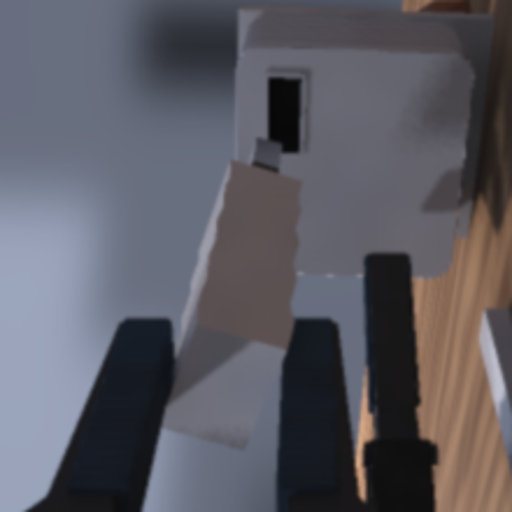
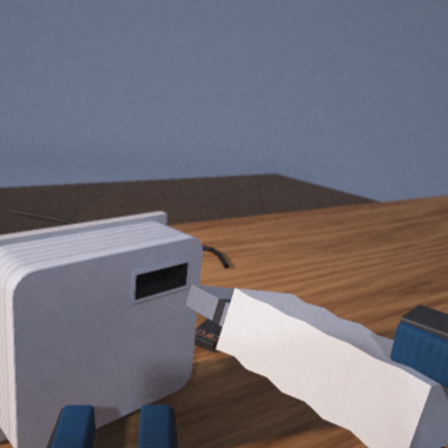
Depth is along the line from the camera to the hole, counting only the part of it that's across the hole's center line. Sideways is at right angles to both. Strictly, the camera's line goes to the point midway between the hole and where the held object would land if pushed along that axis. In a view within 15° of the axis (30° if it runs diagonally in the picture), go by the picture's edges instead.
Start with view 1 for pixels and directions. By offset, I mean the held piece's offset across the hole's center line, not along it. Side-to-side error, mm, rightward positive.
-5.9 mm

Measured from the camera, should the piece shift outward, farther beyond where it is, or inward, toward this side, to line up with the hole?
Inward

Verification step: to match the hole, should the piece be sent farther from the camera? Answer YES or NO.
NO

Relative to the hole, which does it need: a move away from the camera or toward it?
toward

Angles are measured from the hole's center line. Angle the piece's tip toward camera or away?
away

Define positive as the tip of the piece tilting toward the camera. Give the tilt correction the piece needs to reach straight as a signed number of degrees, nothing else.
-2

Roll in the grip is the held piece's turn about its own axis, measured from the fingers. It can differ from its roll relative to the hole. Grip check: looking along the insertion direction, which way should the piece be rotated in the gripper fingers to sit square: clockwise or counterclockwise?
Counterclockwise

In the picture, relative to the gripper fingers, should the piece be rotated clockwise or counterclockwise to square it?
It should be rotated counterclockwise.

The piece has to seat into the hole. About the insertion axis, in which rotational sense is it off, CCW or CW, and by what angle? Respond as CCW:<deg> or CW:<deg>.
CW:17
